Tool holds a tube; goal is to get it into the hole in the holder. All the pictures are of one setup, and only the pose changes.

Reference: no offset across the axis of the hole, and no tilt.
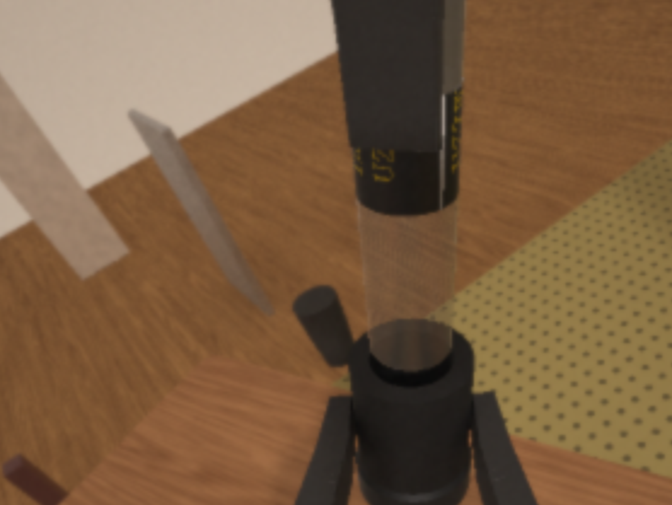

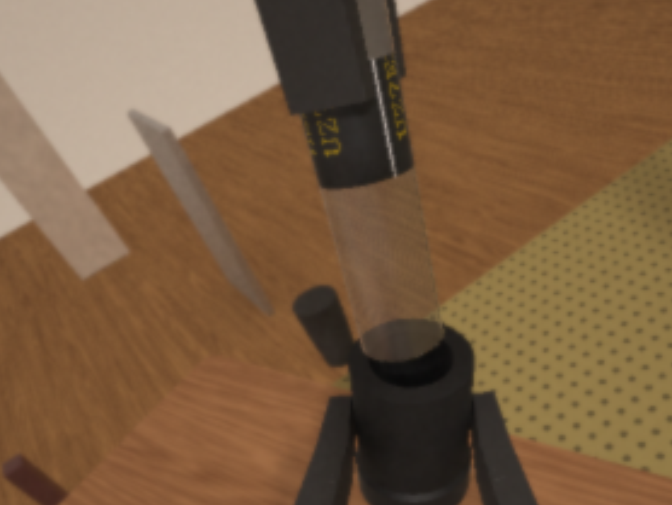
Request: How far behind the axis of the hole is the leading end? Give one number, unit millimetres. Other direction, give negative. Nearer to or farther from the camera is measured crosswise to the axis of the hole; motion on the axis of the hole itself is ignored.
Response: 0

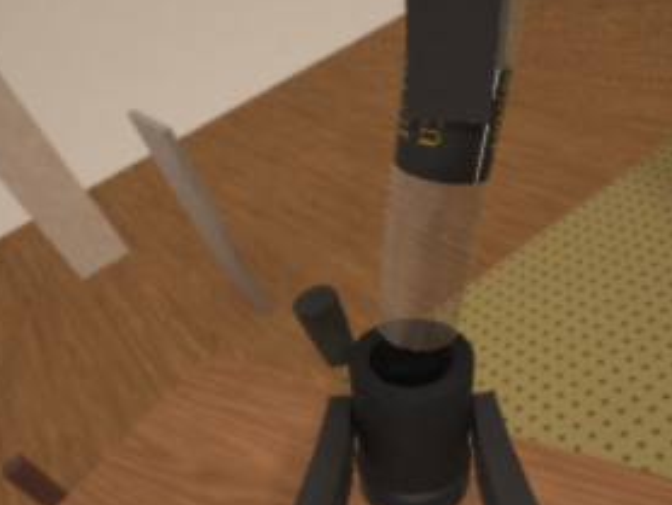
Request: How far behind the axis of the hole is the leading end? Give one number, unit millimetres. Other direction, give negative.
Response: 5

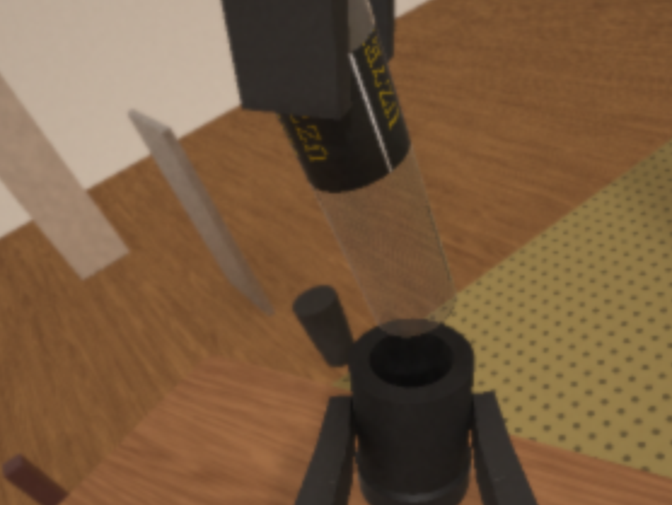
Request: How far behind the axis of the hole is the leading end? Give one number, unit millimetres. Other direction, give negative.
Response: 3

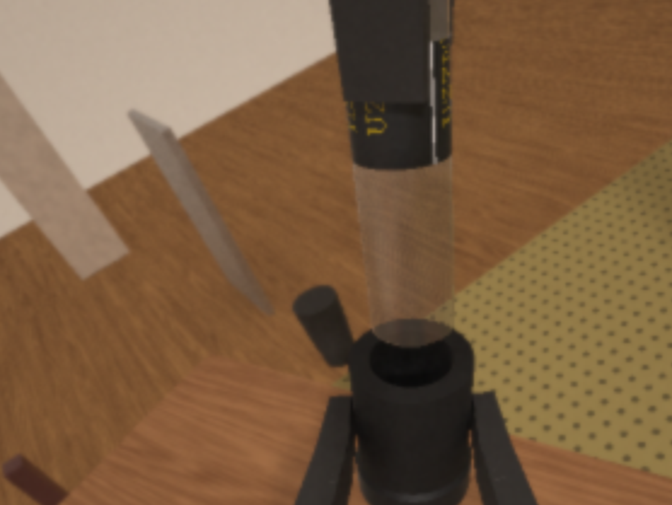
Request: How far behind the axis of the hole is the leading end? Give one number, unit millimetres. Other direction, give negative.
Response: 3

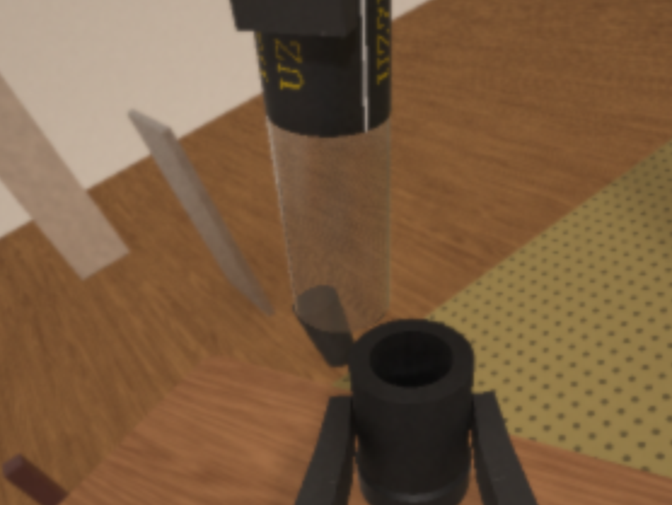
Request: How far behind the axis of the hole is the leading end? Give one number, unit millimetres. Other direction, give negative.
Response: -8

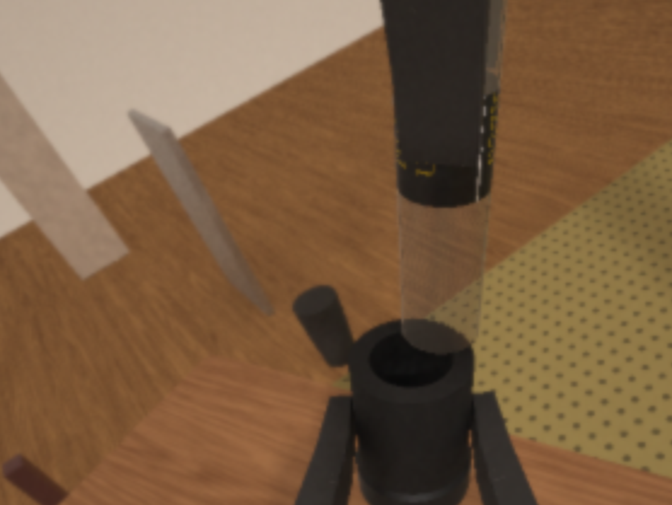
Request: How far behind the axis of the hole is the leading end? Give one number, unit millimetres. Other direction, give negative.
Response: 11
